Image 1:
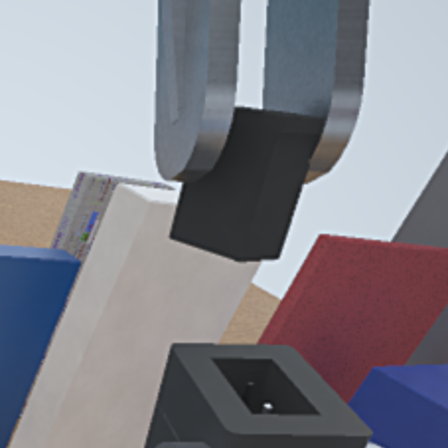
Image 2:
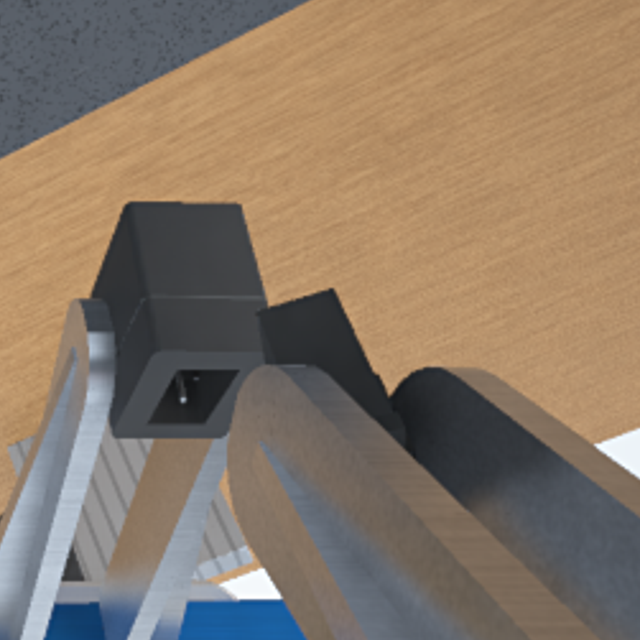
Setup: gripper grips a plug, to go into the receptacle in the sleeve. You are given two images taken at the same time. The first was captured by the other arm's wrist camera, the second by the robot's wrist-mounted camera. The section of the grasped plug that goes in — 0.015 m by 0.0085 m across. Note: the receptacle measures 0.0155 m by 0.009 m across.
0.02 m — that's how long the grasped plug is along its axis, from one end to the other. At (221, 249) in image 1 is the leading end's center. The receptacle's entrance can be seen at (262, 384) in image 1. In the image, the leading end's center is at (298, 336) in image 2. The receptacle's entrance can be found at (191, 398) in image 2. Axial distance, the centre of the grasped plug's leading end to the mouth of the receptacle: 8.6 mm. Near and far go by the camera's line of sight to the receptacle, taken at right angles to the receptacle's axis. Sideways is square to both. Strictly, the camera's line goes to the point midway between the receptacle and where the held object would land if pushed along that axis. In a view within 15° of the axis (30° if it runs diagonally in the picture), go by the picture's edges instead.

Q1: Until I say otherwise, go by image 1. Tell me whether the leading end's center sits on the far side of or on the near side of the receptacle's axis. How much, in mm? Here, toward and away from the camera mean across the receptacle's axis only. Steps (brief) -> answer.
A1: Image 1: leading end at (221, 249), receptacle at (262, 384)
Image 2: leading end at (298, 336), receptacle at (191, 398)
Let g be the gap along the axis, d the offset away from image 1's camera, and s the offset to the right in image 1
s ≈ -10.9 mm
In image 1 it looks 18.9 mm out along the axis: 0.9 g + 0.43 d + 0.02 s = 18.9
In image 2 it looks 13.3 mm across the axis (right is positive): 0.77 d + 0.64 s = 13.3
Solving: g = 8.7 mm, d = 26.3 mm
So: Far side, 26.3 mm
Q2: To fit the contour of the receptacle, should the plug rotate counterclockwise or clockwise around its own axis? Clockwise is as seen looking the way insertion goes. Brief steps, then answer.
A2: Across its leading end, its midline runs from (187, 238) to (259, 261)
Matched to the receptacle, that would run from (204, 238) to (241, 261)
So it's rolled about 25° counterclockwise
So: Clockwise
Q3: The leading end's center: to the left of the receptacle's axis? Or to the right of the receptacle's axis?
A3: Left
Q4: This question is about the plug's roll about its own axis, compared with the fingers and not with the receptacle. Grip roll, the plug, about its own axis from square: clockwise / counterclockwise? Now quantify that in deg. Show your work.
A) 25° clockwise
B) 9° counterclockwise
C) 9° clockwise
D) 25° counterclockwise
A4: Across its leading end, its midline runs from (187, 238) to (259, 261)
Square in the fingers, that would run from (204, 238) to (240, 261)
So it's rolled about 25° counterclockwise
So: D
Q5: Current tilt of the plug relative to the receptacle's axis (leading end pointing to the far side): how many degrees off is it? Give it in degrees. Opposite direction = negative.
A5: -7
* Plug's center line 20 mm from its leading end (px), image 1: (261, 111)
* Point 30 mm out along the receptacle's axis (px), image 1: (344, 152)
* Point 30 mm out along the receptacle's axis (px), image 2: (232, 592)
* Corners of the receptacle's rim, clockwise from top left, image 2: (177, 369), (240, 370), (204, 424), (146, 424)
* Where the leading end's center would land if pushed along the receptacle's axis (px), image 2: (282, 279)
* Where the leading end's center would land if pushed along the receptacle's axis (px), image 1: (207, 300)
